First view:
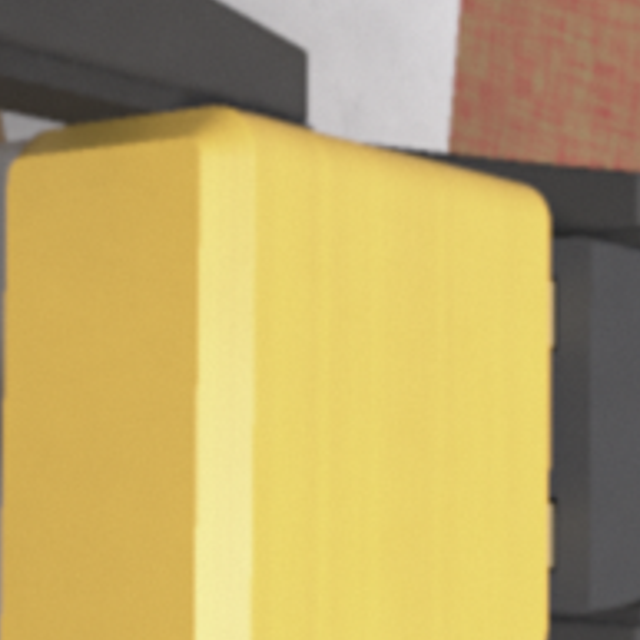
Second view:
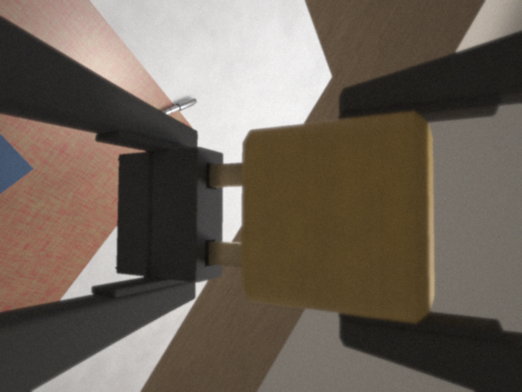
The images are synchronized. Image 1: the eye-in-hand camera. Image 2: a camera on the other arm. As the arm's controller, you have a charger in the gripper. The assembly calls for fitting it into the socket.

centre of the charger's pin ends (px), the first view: [538, 424]
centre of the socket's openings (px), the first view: [534, 424]
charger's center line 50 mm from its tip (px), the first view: [175, 422]
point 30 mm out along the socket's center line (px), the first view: [346, 423]
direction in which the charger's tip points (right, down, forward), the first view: [0.50, 0.03, 0.87]
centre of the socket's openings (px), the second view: [210, 214]
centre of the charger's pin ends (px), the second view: [212, 214]
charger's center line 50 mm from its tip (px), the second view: [395, 215]
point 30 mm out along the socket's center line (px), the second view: [310, 215]
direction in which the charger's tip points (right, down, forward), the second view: [-0.89, 0.01, 0.46]
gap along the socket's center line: 0.1 mm
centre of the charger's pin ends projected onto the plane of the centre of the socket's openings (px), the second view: [211, 214]
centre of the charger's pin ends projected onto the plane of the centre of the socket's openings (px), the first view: [539, 424]
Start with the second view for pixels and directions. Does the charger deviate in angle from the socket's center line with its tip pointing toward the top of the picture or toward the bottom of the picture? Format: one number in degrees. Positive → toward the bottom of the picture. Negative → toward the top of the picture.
0
